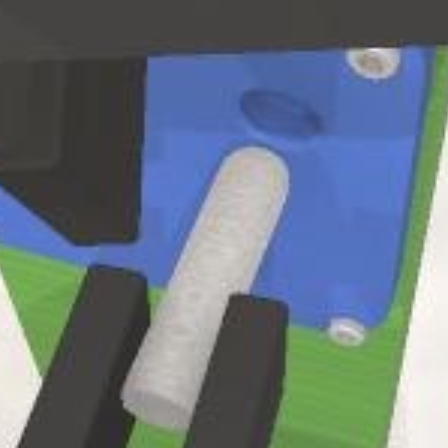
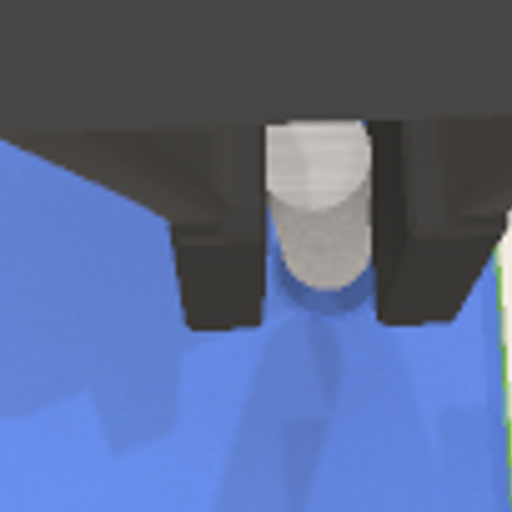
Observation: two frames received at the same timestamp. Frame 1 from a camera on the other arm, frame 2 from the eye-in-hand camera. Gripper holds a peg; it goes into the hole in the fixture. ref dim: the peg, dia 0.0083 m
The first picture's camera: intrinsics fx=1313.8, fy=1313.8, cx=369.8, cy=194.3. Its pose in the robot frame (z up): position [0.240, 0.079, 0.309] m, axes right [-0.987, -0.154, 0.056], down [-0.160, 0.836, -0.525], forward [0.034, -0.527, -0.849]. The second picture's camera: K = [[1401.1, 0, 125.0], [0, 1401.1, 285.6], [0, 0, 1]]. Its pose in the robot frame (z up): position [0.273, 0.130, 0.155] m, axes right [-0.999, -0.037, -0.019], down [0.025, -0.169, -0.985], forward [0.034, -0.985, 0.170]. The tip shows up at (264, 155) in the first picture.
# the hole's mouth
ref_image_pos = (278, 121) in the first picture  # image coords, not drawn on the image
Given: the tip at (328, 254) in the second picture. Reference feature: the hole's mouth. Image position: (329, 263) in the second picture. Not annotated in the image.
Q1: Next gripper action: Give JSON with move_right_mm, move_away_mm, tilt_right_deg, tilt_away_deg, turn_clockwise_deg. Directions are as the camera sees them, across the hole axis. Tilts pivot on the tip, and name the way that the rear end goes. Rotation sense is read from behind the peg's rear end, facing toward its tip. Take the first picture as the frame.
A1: {"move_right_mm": 0.1, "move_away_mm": -0.1, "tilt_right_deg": 2, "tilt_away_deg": 1, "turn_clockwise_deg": 0}
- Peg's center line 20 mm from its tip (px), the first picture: (204, 297)
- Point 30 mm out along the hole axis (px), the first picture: (195, 341)
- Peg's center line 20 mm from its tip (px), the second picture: (320, 202)
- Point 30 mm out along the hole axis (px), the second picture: (328, 194)
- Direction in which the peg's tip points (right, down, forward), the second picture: [0.17, 0.19, 0.97]
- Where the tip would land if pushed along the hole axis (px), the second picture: (328, 264)
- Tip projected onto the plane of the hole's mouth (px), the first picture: (277, 121)
